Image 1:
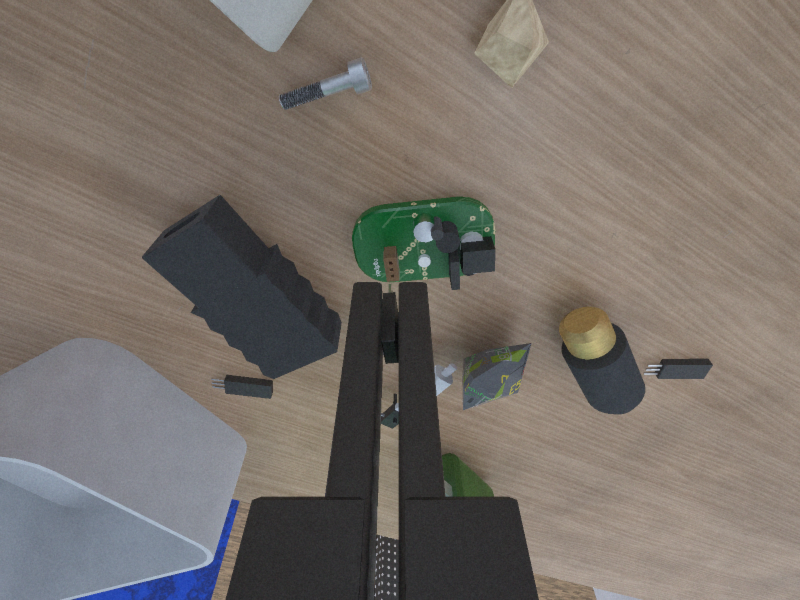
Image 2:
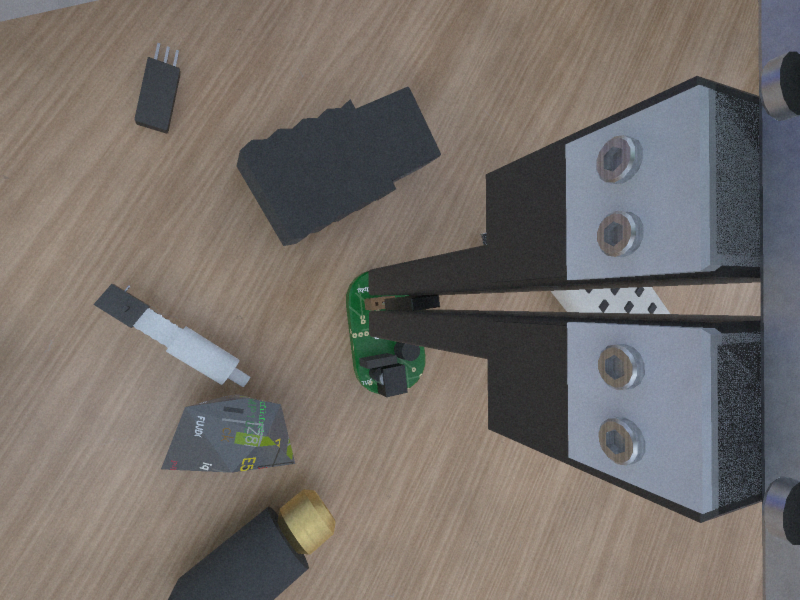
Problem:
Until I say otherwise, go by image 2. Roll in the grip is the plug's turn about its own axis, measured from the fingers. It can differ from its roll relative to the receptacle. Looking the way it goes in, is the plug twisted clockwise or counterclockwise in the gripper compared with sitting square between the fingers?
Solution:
It's twisted counterclockwise in the gripper.

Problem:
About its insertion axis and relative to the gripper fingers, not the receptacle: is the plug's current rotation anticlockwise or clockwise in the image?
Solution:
anticlockwise

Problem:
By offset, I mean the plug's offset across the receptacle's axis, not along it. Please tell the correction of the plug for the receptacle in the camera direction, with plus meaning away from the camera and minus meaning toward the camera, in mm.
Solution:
+1.5 mm
